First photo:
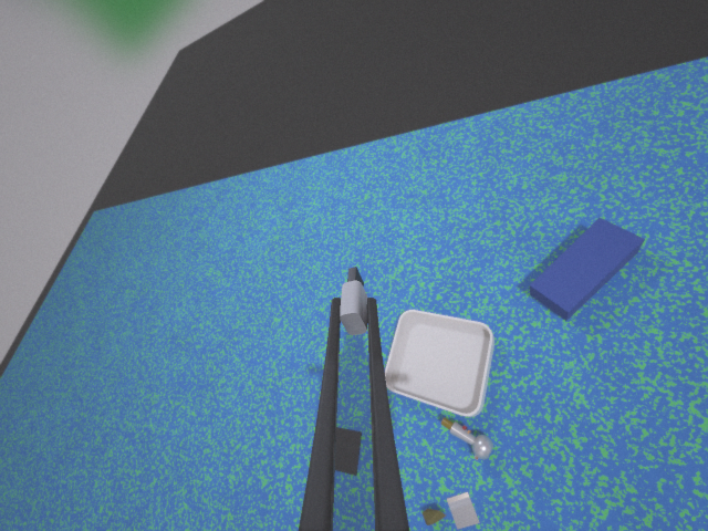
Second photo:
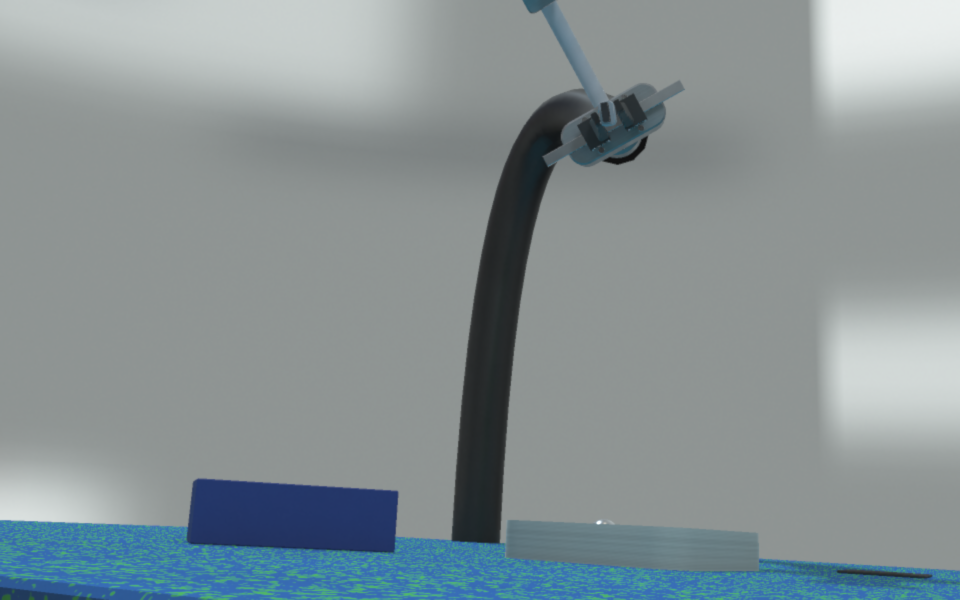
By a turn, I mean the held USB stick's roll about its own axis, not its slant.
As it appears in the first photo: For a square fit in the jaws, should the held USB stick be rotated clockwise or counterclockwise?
clockwise

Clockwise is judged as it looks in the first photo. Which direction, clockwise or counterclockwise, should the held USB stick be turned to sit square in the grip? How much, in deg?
clockwise, 19.7 degrees

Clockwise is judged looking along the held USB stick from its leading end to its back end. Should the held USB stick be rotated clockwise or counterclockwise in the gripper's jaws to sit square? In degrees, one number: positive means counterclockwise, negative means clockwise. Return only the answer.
19.7

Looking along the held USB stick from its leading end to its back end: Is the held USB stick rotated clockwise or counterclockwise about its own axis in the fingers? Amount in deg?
clockwise, 19.7 degrees
